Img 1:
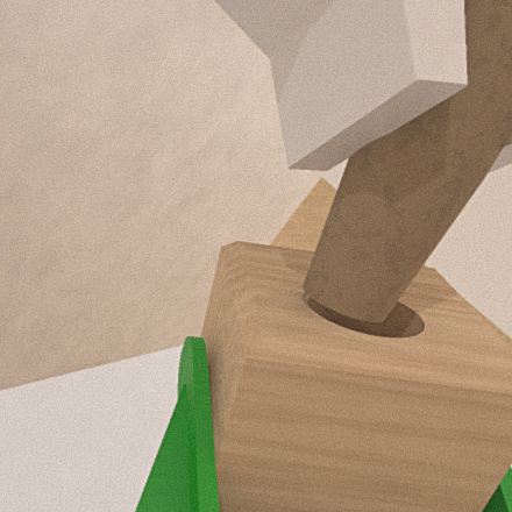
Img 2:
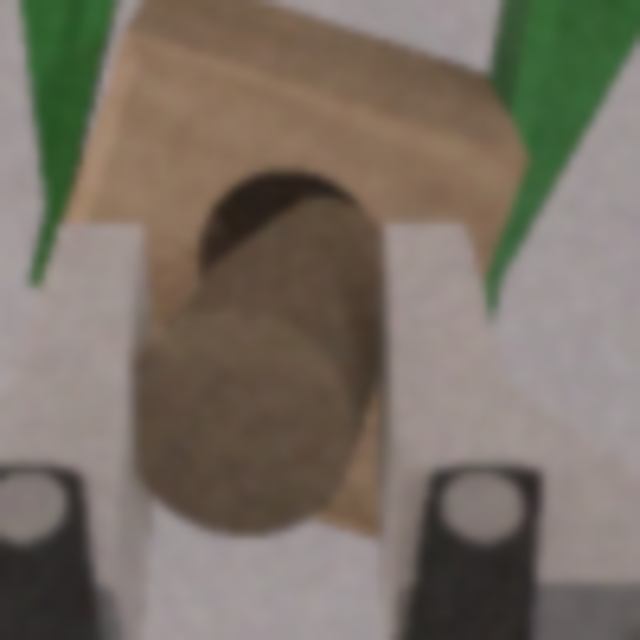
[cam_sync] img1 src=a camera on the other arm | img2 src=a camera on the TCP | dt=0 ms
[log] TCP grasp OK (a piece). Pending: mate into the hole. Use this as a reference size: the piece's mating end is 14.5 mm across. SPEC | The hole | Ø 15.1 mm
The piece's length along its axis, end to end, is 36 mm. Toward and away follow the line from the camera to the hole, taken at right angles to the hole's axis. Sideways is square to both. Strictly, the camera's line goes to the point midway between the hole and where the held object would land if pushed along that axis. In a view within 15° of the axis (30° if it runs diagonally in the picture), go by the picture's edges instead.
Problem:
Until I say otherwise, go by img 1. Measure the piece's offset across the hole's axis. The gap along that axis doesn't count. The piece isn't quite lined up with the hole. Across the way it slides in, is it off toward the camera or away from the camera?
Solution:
toward

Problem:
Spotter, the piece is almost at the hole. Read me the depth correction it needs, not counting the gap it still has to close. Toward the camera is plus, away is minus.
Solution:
-2.0 mm

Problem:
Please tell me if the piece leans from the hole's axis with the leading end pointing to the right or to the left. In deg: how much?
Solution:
Left, 7.3°

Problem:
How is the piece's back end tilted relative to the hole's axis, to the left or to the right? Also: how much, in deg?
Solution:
Right, 7.3°

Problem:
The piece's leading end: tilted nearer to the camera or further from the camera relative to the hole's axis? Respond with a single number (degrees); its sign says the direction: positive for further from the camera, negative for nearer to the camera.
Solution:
-6.3
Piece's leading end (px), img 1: [343, 301]
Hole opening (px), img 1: [364, 310]
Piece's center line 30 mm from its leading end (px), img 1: [480, 39]
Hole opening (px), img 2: [287, 256]
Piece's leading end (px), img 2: [328, 262]
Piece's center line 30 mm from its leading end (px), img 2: [256, 391]
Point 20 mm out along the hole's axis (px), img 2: [283, 335]
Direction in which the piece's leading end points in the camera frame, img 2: [0.17, -0.24, 0.96]
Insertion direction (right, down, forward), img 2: [0.00, -0.24, 0.97]
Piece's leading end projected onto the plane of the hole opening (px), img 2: [328, 259]
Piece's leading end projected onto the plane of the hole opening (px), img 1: [340, 309]

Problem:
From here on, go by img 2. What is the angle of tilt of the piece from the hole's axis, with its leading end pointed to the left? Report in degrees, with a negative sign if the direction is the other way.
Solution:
-9.6

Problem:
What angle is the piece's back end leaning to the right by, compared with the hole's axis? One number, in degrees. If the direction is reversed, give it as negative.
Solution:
-9.6
